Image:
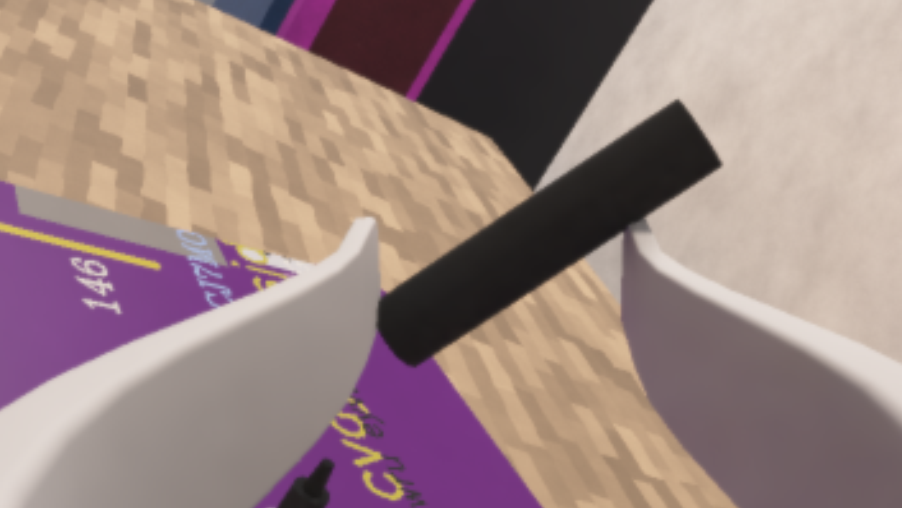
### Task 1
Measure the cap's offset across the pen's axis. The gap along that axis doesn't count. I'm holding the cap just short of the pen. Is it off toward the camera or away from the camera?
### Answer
It's off away from the camera.
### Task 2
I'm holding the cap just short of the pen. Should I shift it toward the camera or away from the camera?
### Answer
I should shift it toward the camera.
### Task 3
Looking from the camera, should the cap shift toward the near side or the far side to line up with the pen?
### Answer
Near side
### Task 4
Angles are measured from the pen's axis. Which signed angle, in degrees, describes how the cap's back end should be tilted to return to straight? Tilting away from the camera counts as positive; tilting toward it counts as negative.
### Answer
-4°
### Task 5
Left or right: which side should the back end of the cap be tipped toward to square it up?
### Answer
Left
